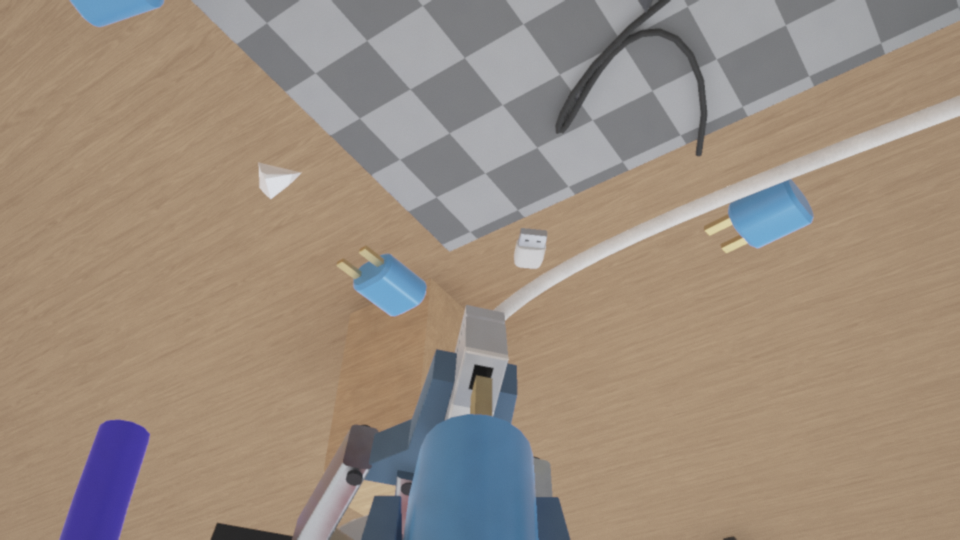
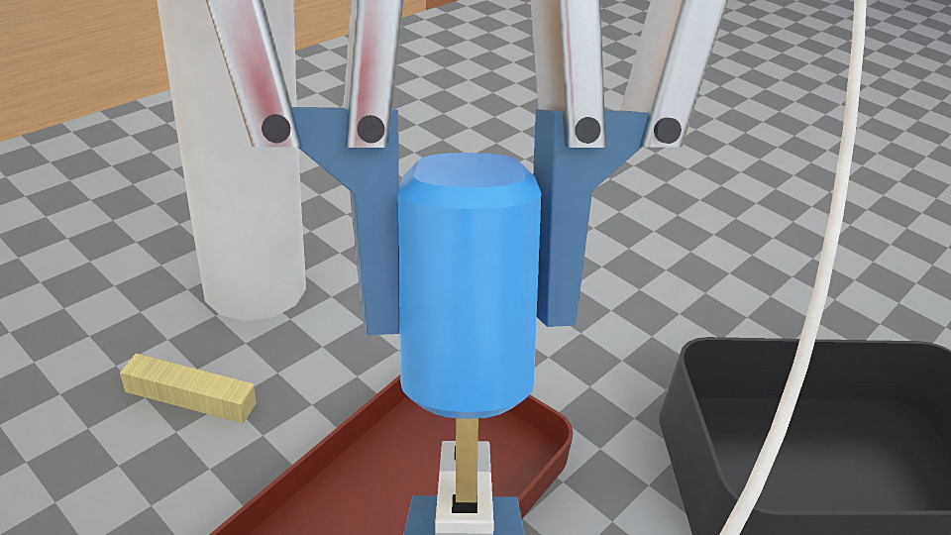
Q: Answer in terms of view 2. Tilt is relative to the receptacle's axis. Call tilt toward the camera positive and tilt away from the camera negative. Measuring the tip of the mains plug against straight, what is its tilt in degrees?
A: -5°
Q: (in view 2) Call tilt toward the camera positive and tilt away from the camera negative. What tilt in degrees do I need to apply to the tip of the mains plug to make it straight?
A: +5°
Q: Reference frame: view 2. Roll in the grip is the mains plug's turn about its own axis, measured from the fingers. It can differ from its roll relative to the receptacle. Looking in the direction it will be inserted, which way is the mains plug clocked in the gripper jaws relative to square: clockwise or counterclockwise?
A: Clockwise
